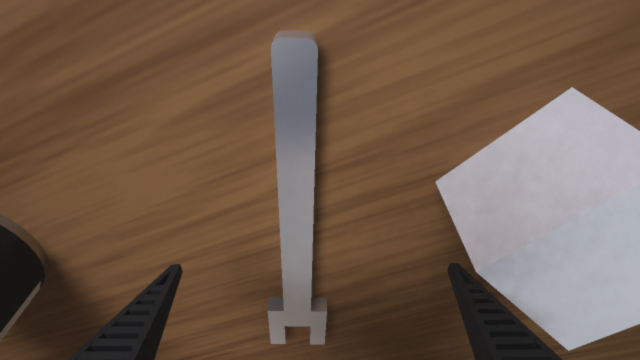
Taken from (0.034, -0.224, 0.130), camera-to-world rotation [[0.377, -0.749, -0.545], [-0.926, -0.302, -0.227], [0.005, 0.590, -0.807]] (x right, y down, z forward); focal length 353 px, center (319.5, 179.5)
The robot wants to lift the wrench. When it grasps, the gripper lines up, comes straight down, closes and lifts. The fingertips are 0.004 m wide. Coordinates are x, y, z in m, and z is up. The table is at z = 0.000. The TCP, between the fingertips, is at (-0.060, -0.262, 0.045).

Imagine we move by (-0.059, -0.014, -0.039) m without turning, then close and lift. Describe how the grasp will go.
It's held firmly, and lifts cleanly.
